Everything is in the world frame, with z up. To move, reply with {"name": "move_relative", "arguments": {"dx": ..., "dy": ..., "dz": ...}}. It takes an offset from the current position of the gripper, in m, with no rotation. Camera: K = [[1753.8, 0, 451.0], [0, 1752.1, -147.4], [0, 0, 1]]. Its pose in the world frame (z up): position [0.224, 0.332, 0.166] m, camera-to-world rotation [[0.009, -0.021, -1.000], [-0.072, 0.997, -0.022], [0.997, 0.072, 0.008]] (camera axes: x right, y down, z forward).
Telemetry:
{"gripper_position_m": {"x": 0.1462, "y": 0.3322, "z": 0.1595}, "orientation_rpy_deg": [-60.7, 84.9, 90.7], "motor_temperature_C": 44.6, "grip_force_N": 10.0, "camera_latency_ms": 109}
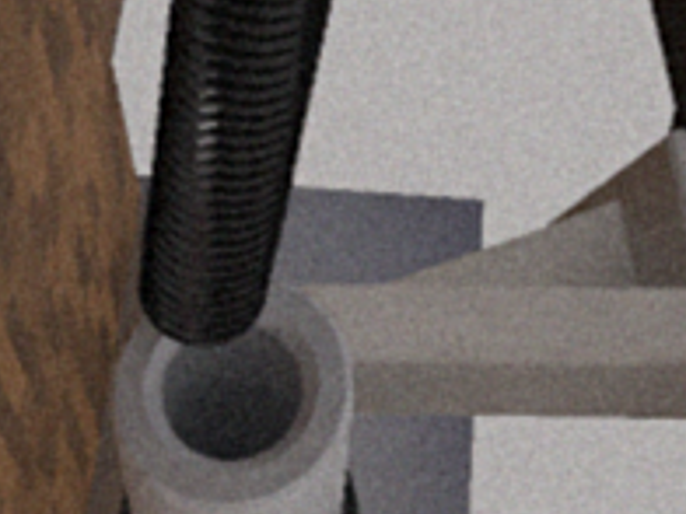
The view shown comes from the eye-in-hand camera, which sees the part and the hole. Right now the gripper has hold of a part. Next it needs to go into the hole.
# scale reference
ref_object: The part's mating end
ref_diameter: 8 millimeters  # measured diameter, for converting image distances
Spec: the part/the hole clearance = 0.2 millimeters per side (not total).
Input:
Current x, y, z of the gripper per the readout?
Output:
{"x": 0.1462, "y": 0.3322, "z": 0.1595}
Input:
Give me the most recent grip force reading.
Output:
10.0 N
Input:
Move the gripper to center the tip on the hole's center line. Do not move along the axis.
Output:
{"name": "move_relative", "arguments": {"dx": 0.0030, "dy": 0.0044, "dz": 0.0024}}
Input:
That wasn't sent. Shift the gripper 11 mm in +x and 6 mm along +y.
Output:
{"name": "move_relative", "arguments": {"dx": 0.0110, "dy": 0.0060, "dz": 0.0000}}
